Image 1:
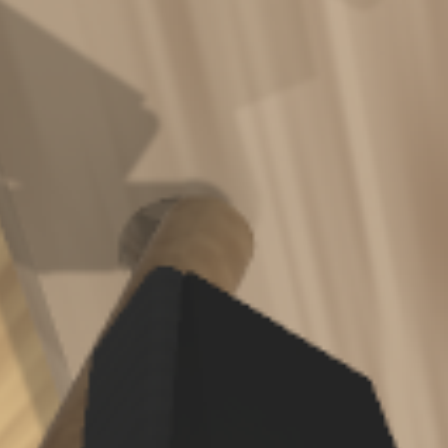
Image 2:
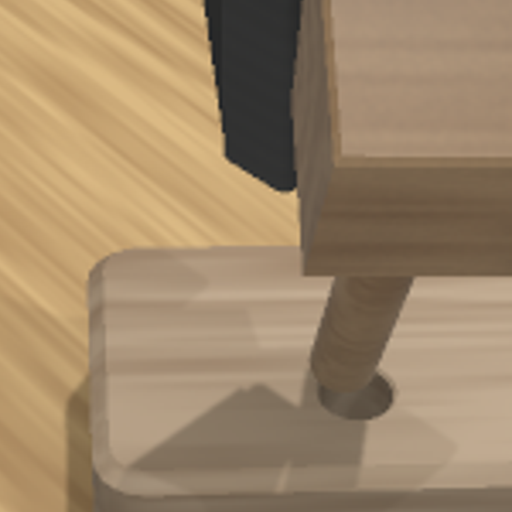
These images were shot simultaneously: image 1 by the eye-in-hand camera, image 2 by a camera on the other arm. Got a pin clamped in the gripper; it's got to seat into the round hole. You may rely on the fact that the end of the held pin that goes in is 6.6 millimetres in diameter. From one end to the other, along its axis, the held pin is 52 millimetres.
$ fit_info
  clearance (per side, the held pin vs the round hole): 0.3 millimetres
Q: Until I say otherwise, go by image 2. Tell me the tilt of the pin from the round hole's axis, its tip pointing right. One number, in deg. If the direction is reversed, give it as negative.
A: -6

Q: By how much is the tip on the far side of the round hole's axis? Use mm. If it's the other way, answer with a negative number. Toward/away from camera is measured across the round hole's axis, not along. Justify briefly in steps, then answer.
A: Image 2: tip at (342, 363), round hole at (356, 390)
Image 1: tip at (209, 234), round hole at (176, 250)
Let g be the gap along the axis, d the offset away from image 2's camera, and s the offset to the right in image 2
s ≈ -1.7 mm
In image 2 it looks 2.4 mm out along the axis: 0.7 g + 0.71 d + 0.01 s = 2.4
In image 1 it looks 2.4 mm across the axis (right is positive): 1.0 d - 0.06 s = 2.4
Solving: g = 1.1 mm, d = 2.3 mm
Answer: 2.3

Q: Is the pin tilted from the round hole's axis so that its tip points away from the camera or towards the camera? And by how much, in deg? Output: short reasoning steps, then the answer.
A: If it were straight, the pin would be seen about 46° from end-on
It's seen about 26° from end-on
Its rear end leans 46 - 26 = 20° towards the camera, so its tip points away from the camera
Answer: away, 20°
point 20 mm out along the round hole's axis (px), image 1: (191, 410)
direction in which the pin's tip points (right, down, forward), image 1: [0.27, -0.70, 0.66]
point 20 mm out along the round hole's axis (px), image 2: (380, 230)
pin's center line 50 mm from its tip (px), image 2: (455, 58)
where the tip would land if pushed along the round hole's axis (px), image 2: (341, 371)
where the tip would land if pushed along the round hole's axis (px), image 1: (208, 226)

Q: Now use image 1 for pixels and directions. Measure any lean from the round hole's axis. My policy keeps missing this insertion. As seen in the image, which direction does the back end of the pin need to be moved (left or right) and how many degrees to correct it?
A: Right, 20 degrees

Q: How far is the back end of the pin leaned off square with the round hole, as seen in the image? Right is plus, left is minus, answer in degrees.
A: -20°
